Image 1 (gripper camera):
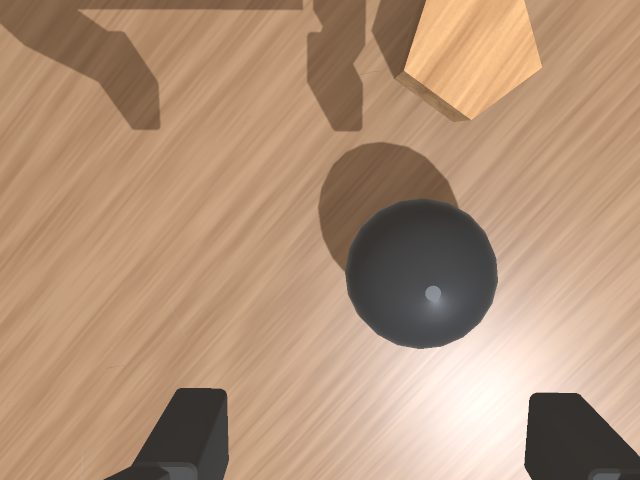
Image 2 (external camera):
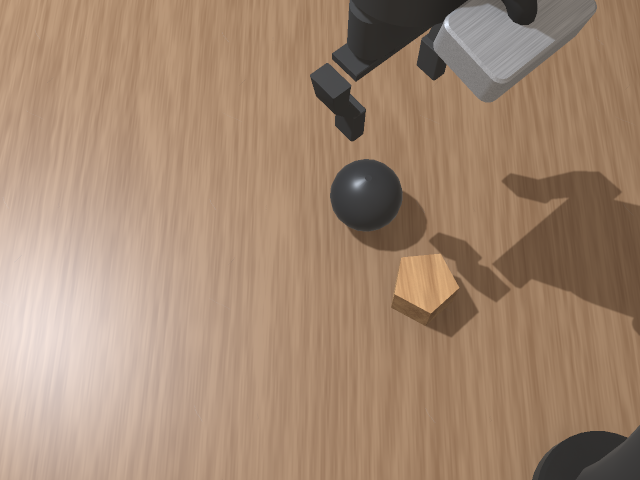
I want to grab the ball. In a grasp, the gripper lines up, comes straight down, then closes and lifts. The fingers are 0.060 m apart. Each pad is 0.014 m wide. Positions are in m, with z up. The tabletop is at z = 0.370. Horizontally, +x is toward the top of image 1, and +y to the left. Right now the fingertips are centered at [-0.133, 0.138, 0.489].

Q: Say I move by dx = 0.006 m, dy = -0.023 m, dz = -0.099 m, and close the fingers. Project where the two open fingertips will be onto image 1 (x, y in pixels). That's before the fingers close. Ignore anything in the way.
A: [335, 278] and [497, 279]

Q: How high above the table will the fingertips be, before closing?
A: 0.019 m

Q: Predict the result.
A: It's held firmly, and lifts cleanly.

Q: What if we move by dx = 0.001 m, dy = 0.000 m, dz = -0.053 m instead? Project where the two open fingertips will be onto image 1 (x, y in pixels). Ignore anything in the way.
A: [260, 332] and [464, 334]
